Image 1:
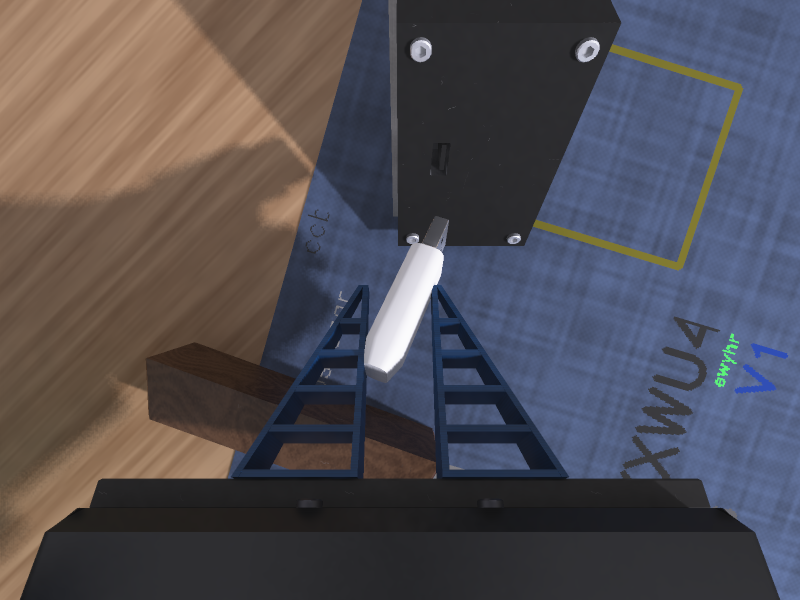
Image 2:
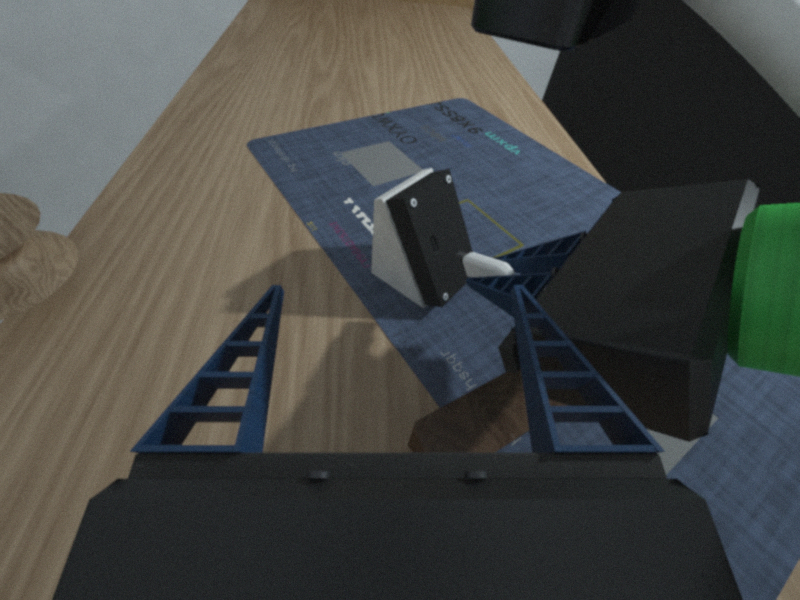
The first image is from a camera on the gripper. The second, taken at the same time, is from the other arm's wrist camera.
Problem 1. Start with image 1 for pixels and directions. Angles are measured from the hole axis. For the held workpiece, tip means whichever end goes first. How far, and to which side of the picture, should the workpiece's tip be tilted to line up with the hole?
22° to the left
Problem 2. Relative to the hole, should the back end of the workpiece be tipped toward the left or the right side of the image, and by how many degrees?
Toward the right side, 22 degrees
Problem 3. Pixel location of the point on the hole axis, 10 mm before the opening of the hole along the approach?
(441,184)
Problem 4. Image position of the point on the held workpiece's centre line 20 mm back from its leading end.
(417,281)
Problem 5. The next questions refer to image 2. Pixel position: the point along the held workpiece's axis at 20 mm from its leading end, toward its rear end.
(478,267)
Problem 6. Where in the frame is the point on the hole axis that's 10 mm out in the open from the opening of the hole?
(446,244)
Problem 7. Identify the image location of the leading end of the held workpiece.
(460,260)
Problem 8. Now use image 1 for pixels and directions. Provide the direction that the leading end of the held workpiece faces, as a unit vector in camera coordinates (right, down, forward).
[0.37, -0.80, 0.47]
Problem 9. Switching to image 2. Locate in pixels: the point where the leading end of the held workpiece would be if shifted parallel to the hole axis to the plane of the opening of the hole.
(440,259)
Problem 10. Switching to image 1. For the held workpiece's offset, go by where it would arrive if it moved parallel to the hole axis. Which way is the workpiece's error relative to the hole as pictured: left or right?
Left
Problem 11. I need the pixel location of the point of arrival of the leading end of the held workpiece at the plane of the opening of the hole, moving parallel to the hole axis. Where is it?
(437,188)
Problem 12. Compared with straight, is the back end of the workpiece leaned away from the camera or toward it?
Toward the camera
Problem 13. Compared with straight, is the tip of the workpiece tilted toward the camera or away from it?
The tip is tilted 4° away from the camera.
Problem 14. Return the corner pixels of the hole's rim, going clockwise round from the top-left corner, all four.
(433,142), (450,142), (446,175), (430,175)
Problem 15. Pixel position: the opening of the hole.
(440,159)
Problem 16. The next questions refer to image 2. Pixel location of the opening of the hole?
(434,244)
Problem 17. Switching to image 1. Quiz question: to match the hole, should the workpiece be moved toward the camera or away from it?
Toward it
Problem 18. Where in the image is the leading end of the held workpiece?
(440,230)
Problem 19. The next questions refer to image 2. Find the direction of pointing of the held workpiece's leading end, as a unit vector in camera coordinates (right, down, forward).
[-0.39, -0.29, 0.87]
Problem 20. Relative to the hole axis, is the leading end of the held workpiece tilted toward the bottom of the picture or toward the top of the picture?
up
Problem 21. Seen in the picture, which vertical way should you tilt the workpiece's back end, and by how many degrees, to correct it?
Up, 10°
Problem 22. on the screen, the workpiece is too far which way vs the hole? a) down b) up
a
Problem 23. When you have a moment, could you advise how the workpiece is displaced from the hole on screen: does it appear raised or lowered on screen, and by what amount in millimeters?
Lowered, 10.2 mm
